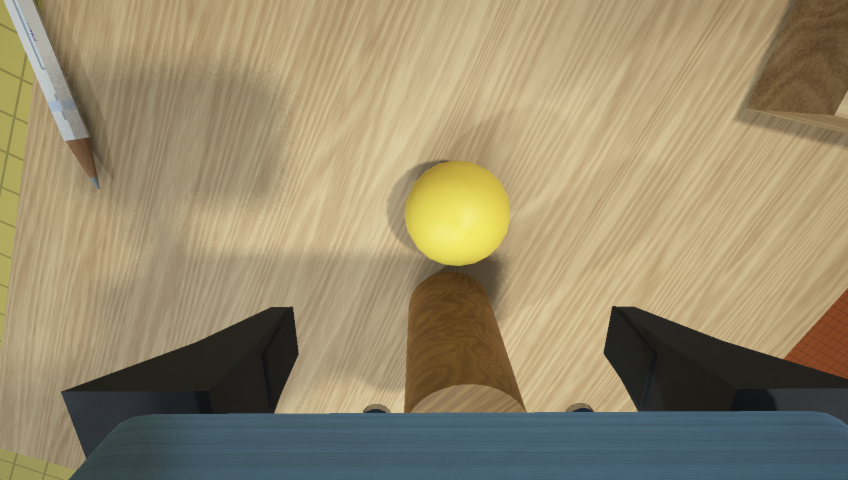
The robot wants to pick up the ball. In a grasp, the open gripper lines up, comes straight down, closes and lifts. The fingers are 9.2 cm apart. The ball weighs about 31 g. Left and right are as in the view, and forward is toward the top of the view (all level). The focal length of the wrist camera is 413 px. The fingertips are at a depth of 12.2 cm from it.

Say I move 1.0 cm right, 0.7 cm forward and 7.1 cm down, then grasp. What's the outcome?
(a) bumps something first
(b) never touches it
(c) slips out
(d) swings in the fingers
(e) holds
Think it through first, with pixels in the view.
Open fingertips: (359, 229) and (563, 229)
Their height above the table: 2.3 cm
Way in: clear.
The fingers overlap it by 2.3 cm from their tips.
Width at the pads: 4.6 cm
Once gripped, the pads press on it head-on.
Weight: about 31 g
Center of mass: (457, 213), 0.7 cm horizontally from the middle of where it's gripped
The pads can hold that.
Answer: e

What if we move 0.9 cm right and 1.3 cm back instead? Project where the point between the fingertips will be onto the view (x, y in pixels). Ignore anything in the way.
(479, 367)

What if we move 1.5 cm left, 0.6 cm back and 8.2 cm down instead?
(408, 247)

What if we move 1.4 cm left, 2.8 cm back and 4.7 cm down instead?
(408, 325)

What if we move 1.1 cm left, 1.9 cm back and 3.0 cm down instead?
(415, 330)
